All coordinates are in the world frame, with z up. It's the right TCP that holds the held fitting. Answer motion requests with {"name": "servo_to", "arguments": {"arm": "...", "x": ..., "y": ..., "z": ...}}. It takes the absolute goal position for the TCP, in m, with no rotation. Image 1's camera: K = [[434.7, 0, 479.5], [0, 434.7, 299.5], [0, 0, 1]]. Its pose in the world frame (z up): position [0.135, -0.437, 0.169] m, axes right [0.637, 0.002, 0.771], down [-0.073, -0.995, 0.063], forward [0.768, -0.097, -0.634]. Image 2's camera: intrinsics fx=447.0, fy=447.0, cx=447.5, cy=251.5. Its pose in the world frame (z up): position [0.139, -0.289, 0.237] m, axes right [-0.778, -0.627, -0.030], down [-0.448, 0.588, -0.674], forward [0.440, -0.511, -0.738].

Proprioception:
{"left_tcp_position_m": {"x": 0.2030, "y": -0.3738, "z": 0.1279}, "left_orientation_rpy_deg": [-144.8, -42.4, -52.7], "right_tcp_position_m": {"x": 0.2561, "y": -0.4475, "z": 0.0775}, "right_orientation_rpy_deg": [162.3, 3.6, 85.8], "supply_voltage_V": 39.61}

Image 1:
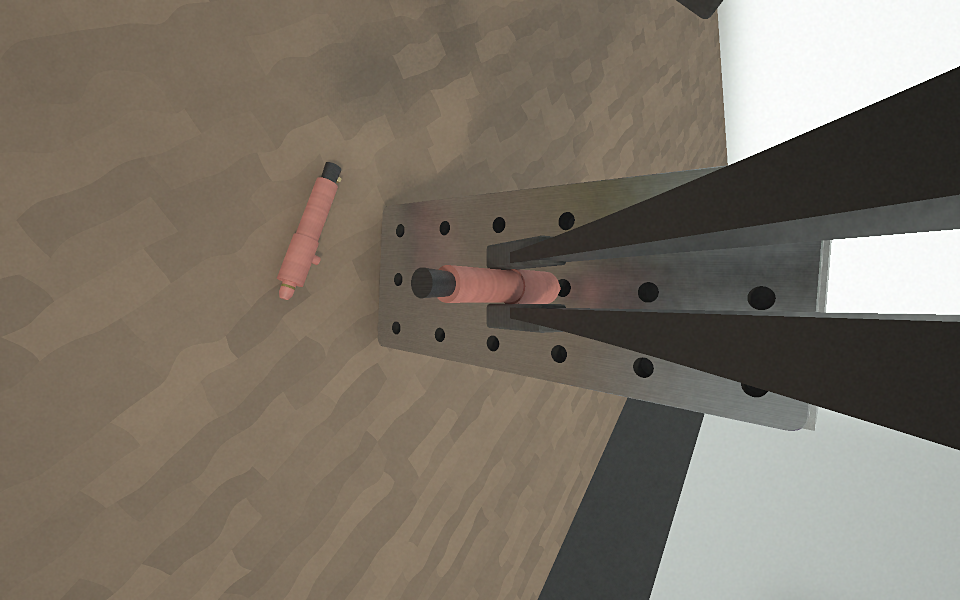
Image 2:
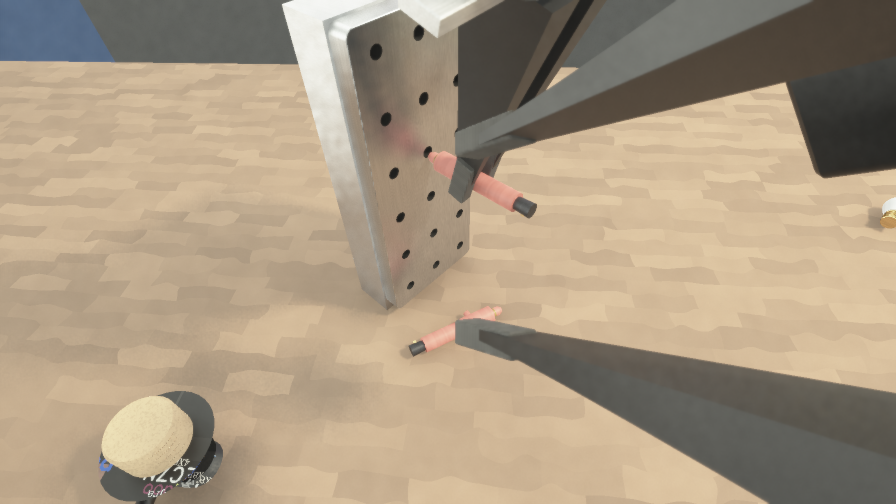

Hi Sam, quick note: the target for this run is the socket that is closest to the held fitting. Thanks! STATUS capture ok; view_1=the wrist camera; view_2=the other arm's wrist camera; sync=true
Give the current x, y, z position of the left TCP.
{"x": 0.2030, "y": -0.3738, "z": 0.1279}
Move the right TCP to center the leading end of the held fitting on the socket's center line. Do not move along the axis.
{"name": "servo_to", "arguments": {"arm": "right", "x": 0.2561, "y": -0.4472, "z": 0.0794}}
